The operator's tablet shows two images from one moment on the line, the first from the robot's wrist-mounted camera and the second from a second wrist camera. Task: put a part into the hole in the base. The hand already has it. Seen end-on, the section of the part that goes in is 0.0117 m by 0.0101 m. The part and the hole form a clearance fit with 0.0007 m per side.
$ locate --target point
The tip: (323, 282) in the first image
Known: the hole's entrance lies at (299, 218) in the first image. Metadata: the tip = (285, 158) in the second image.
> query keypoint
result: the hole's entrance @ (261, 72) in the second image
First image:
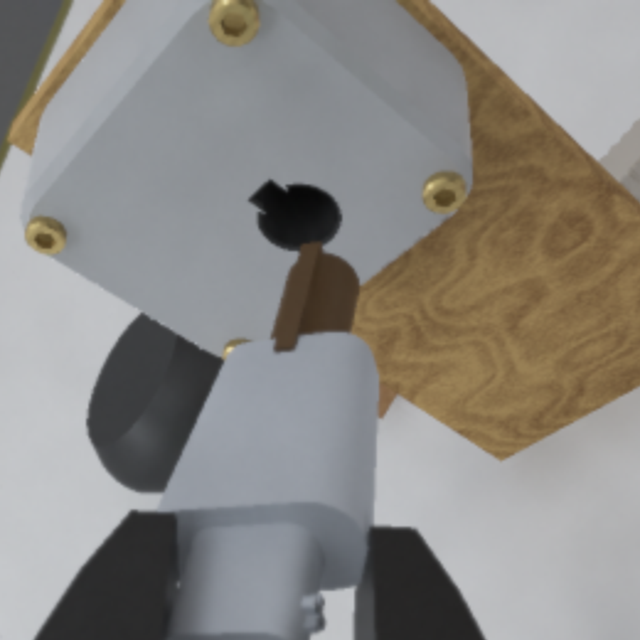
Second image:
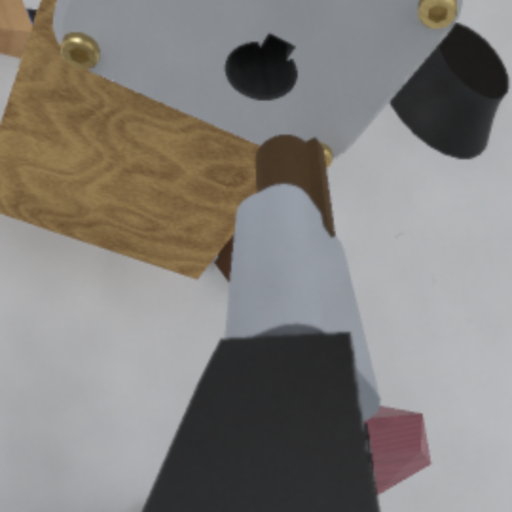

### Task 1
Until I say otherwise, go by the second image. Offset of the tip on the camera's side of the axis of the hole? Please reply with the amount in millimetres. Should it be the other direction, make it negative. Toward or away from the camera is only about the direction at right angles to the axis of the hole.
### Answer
-2.6
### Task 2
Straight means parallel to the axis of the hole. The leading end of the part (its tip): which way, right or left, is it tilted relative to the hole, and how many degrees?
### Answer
Left, 5°
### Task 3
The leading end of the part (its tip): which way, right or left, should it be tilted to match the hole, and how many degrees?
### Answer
Right, 5°
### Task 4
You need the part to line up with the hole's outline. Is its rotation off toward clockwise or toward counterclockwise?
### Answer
It's off toward clockwise.
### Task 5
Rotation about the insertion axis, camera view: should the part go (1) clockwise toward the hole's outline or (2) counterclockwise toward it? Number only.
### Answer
2
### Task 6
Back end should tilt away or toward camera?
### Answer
away
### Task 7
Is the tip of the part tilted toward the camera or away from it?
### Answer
away
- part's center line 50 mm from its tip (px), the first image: (255, 565)
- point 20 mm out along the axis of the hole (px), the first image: (294, 318)
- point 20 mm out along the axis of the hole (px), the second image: (255, 158)
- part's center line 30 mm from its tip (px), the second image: (296, 287)
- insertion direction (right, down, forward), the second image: [-0.01, -0.89, 0.46]
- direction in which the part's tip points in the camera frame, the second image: [-0.11, -0.80, 0.59]
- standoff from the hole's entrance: 17.0 mm
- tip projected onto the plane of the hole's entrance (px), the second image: (288, 86)
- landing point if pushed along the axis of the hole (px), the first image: (326, 197)
